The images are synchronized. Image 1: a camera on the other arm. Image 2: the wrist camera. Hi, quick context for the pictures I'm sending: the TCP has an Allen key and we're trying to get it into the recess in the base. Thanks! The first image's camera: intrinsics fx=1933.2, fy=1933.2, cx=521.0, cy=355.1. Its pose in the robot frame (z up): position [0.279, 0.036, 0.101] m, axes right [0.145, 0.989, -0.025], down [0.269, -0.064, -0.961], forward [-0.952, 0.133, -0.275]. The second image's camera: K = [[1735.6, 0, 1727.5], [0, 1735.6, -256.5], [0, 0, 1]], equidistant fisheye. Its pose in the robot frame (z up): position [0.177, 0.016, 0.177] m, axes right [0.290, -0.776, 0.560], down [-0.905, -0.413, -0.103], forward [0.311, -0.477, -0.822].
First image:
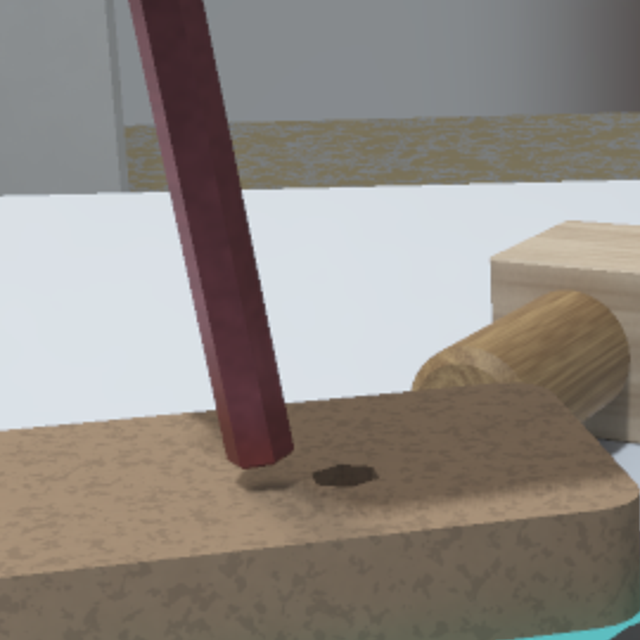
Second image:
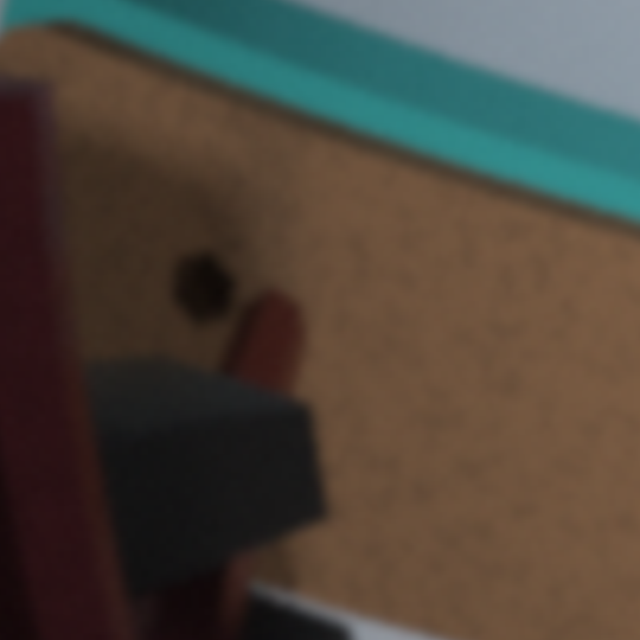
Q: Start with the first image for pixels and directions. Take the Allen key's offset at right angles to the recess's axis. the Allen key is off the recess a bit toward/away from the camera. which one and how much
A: toward, 0.8 mm
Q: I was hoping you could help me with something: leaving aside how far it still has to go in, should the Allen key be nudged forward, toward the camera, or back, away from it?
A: back
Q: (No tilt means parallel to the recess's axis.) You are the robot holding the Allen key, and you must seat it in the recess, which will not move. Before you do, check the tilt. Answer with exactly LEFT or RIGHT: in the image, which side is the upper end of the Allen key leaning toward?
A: LEFT
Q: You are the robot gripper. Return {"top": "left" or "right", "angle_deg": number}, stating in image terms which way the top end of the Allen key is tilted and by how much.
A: {"top": "left", "angle_deg": 8}
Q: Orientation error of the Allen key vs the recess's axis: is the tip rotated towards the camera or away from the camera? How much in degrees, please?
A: away, 1°
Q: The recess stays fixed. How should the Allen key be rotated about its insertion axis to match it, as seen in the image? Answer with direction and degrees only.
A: clockwise 17 degrees
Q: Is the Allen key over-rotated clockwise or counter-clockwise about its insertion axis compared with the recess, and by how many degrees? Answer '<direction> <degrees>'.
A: counter-clockwise 17
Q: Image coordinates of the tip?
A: (261, 458)
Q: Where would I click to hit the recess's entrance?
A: (345, 475)
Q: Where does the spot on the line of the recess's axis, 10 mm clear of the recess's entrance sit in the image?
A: (338, 348)
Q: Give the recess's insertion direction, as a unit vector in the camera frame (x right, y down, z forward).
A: [0.03, 0.96, 0.28]
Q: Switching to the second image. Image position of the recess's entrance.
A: (203, 288)
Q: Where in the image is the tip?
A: (275, 322)
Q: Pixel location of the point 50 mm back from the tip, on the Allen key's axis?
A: (183, 620)
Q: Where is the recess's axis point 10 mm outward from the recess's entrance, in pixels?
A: (165, 318)
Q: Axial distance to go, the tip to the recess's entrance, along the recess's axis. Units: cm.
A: 0.21 cm
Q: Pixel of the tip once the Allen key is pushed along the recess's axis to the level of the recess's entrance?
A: (282, 316)
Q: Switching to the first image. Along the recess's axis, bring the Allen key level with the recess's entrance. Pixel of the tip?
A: (263, 484)
